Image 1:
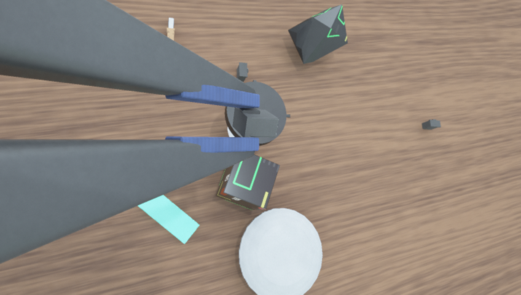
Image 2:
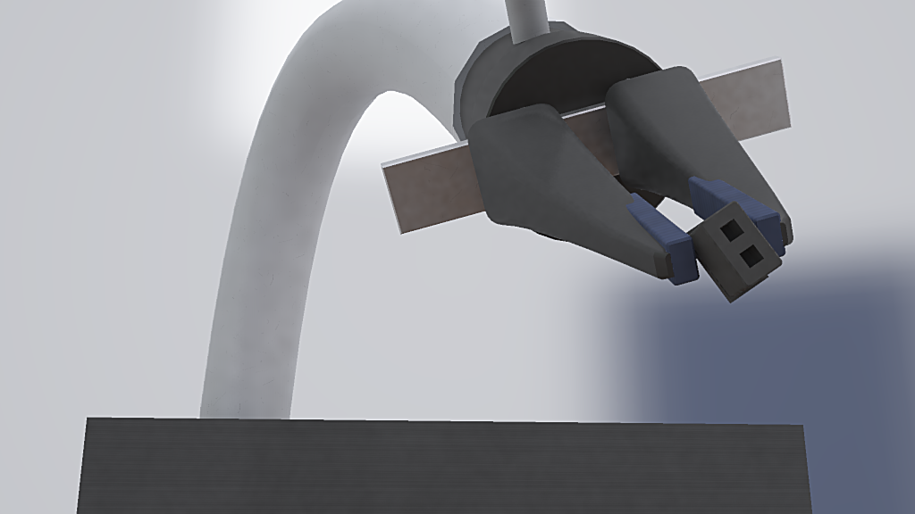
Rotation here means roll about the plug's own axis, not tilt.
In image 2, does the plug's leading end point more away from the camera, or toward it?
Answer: toward

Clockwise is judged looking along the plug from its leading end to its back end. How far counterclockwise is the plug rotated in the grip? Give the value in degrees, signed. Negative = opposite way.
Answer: 19

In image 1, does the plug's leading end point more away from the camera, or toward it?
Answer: away
